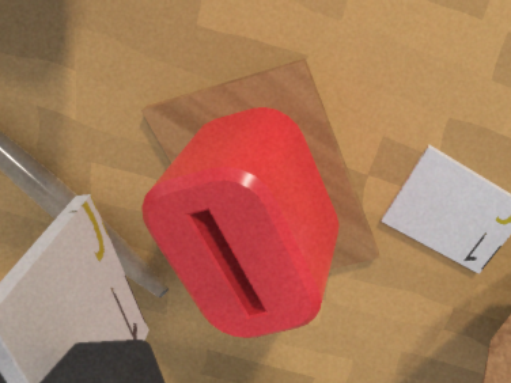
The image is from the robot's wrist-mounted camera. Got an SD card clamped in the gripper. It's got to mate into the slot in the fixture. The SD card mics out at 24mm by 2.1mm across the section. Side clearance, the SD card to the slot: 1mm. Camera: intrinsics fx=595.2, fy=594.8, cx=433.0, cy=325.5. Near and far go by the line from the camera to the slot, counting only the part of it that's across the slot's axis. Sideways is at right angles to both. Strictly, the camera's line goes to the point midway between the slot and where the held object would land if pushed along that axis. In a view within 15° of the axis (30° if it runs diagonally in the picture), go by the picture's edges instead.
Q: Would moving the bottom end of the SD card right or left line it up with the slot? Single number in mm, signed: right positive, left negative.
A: 16.1

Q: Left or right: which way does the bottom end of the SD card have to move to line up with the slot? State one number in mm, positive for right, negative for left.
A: 16.1

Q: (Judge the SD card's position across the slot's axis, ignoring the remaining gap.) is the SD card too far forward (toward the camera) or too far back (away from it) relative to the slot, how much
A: too far forward, 10.0 mm

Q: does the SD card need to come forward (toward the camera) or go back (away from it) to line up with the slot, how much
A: back, 10.0 mm

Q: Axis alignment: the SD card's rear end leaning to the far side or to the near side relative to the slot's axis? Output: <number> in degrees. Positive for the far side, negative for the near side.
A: -8

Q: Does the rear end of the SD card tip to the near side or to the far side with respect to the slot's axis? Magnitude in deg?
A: Near side, 8 degrees

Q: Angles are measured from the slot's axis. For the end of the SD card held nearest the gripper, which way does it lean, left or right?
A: right

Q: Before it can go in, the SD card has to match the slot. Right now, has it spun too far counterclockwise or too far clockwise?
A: clockwise

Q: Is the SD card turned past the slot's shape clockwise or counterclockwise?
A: clockwise
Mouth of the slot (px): (229, 267)
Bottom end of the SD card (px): (115, 267)
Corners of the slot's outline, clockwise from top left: (188, 215), (207, 210), (265, 313), (248, 317)
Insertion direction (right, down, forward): [-0.01, -0.62, 0.78]
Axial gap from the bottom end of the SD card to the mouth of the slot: 27.3 mm
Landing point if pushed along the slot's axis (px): (174, 189)
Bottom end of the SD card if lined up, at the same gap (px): (188, 353)
